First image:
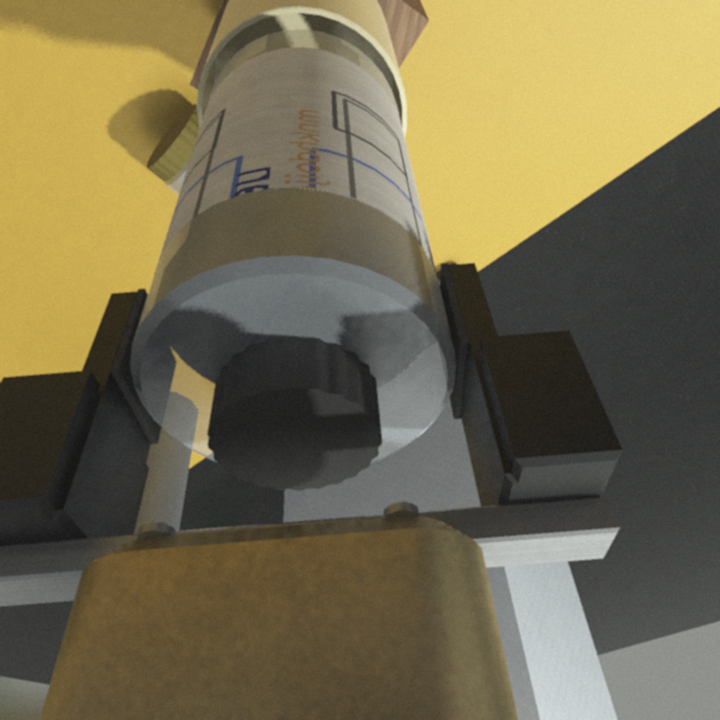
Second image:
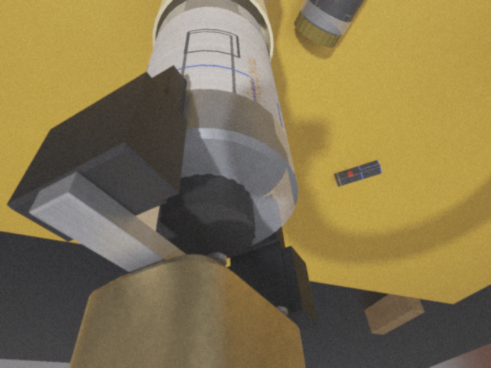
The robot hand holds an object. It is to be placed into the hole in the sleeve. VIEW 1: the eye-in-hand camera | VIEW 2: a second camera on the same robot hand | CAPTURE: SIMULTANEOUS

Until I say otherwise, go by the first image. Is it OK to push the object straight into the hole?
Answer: Yes. It's lined up and straight, so guide it straight in.
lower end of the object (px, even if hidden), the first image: [304, 131]
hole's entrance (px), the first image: [303, 124]
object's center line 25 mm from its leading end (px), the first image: [303, 168]
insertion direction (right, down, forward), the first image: [-0.05, -0.72, 0.69]
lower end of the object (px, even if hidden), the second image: [212, 54]
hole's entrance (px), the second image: [213, 49]
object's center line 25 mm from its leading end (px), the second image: [211, 76]
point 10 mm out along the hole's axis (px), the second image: [213, 57]
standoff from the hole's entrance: 6.7 mm
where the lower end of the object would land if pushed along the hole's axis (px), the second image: [212, 49]
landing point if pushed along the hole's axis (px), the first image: [305, 122]
